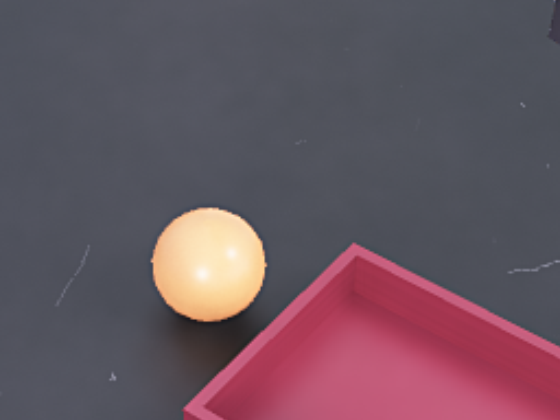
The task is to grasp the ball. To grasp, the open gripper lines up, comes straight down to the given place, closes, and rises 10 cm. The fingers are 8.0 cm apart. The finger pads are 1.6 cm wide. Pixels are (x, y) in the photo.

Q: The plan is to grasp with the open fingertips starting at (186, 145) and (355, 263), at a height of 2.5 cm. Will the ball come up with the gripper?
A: No.
